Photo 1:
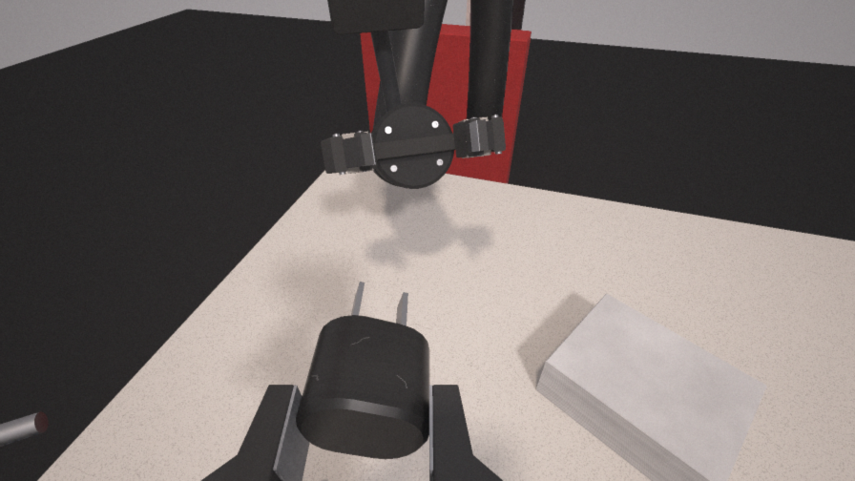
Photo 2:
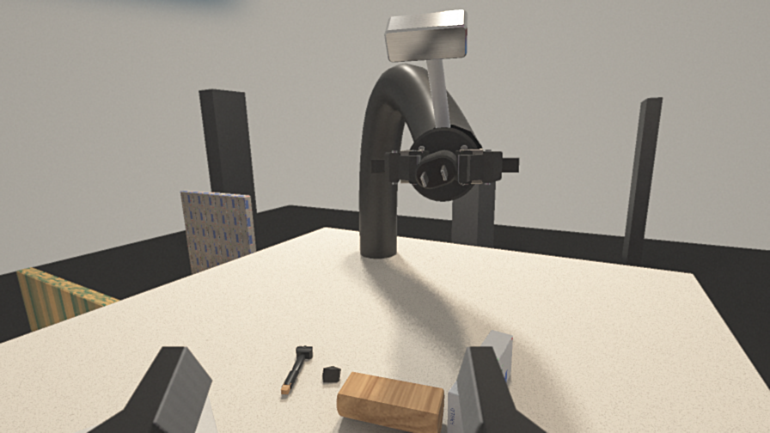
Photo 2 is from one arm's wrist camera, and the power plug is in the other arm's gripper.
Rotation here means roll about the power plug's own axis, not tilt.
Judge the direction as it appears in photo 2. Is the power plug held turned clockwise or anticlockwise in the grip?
Anticlockwise

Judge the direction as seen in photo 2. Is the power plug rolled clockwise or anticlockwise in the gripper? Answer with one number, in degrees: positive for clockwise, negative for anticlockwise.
-18.4

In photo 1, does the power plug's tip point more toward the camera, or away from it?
Away

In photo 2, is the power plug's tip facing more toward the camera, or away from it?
Toward

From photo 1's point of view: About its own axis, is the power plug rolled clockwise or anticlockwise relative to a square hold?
Clockwise
